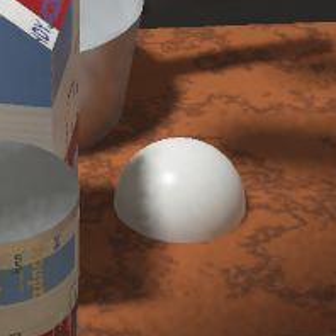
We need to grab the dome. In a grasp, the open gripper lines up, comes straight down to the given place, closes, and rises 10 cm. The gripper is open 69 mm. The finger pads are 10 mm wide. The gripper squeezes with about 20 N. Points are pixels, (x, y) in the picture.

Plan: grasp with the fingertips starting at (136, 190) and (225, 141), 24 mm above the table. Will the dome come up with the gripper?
No
